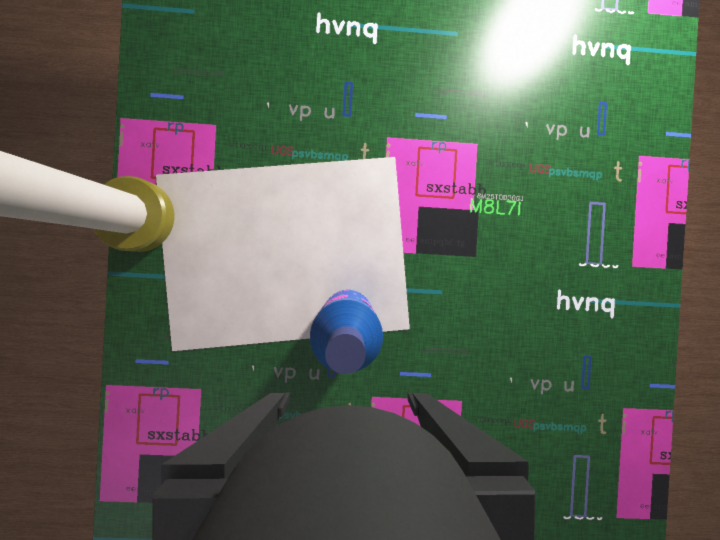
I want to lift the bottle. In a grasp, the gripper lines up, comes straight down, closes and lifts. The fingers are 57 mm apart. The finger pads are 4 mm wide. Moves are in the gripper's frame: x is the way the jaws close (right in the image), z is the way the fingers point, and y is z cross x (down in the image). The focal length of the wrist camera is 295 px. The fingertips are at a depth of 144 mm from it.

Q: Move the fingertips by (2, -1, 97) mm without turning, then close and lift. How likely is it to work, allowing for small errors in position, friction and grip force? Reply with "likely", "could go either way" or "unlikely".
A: could go either way

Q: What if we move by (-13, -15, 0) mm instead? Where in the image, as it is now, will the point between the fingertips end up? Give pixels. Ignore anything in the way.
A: (323, 364)

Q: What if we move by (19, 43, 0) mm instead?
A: (386, 483)
